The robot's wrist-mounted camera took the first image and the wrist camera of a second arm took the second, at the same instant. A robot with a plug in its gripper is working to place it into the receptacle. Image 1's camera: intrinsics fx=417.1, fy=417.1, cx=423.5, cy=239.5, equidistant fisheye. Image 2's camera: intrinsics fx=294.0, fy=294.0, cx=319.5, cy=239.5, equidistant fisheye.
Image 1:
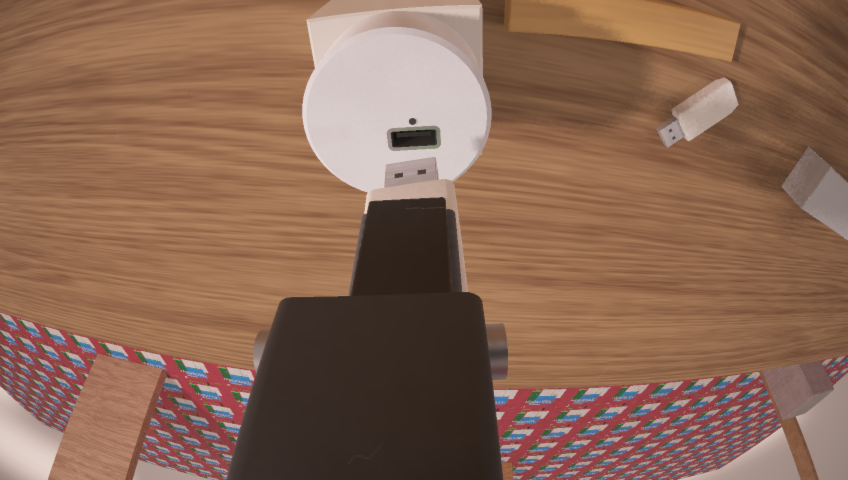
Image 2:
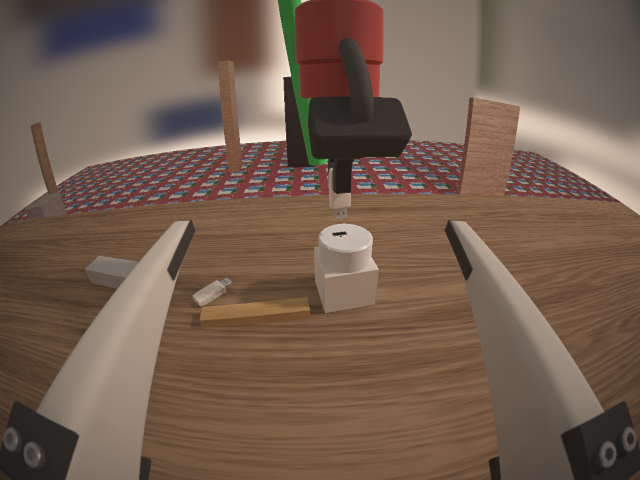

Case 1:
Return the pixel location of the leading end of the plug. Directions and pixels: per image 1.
(412, 167)

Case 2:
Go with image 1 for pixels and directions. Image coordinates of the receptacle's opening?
(413, 138)

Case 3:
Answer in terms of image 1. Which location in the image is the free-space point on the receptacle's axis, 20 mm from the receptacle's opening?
(412, 177)

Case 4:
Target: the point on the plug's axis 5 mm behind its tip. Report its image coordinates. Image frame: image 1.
(412, 179)

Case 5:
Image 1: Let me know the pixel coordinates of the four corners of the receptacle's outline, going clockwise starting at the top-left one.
(390, 131), (436, 129), (437, 145), (392, 147)

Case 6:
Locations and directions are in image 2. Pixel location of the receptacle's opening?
(339, 233)

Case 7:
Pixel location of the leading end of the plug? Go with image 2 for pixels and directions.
(340, 218)

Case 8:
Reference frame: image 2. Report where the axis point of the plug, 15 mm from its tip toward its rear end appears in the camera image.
(340, 203)

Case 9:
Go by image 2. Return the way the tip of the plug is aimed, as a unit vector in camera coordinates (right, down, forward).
[0.05, 0.87, 0.49]

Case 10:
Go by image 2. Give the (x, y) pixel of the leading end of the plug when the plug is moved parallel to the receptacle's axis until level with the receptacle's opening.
(339, 234)

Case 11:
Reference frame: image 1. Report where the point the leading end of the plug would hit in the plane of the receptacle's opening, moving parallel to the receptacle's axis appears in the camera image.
(413, 133)

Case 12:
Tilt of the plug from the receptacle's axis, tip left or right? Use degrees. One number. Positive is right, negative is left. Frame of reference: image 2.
+2

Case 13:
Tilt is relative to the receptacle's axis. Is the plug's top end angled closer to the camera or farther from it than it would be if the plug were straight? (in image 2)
It's angled farther from the camera.

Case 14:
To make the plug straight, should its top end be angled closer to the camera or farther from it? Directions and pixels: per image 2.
It should be angled closer to the camera.

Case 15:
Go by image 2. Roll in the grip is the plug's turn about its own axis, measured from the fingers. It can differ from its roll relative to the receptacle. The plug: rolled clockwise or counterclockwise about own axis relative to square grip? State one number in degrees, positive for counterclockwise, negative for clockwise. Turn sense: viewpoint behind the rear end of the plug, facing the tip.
+6

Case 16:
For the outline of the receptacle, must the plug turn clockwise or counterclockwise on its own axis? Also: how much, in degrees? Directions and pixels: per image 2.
6 degrees clockwise

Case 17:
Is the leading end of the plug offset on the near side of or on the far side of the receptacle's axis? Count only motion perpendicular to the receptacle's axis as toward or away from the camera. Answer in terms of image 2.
near side

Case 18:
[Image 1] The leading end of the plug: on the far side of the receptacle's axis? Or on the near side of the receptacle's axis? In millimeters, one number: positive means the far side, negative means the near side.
-1.5
